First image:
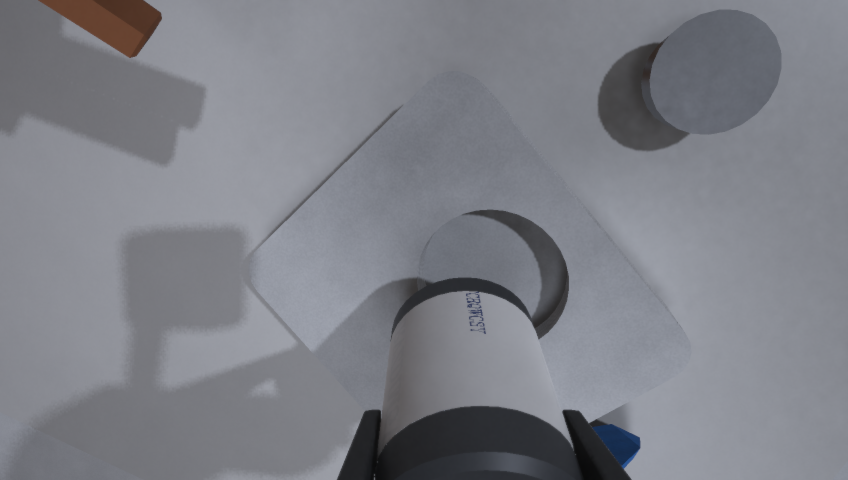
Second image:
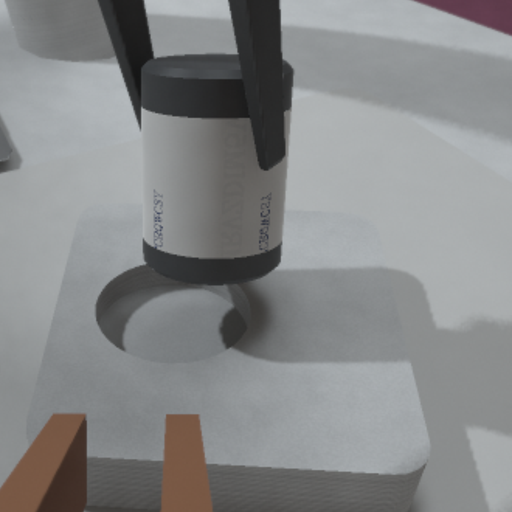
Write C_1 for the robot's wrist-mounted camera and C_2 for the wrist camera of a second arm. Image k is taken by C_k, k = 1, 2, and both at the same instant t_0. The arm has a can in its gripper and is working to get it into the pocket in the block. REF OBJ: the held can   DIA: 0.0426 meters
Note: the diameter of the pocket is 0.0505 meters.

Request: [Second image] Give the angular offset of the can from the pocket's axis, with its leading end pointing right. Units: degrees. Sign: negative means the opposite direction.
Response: 1
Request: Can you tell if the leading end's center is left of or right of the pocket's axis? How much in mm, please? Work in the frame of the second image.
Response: Right, 11.6 mm
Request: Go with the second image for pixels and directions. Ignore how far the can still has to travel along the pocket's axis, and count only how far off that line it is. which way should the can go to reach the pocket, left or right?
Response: left
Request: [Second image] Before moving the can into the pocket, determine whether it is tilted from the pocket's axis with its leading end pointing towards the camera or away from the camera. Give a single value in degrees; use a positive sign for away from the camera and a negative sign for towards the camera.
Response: -17
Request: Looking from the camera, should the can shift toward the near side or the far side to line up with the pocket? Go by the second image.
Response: Near side
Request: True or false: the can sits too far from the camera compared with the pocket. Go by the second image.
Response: True
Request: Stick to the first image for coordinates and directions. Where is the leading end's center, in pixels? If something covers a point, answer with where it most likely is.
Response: (461, 332)
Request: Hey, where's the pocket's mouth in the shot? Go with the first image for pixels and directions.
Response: (490, 283)
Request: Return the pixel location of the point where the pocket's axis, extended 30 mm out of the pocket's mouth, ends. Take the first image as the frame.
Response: (479, 323)
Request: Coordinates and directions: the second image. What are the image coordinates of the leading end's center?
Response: (211, 261)
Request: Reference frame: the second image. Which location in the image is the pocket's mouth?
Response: (172, 308)
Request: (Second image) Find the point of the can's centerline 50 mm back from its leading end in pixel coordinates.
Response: (216, 96)
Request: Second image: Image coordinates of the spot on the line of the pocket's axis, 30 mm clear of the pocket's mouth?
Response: (174, 232)
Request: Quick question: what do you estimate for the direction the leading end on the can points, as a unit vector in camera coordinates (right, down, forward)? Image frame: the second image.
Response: [0.00, 0.91, 0.43]
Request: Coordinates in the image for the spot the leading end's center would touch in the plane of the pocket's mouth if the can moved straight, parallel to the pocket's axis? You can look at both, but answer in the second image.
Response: (208, 304)
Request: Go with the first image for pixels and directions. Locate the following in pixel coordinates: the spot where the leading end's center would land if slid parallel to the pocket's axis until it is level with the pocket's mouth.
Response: (469, 309)
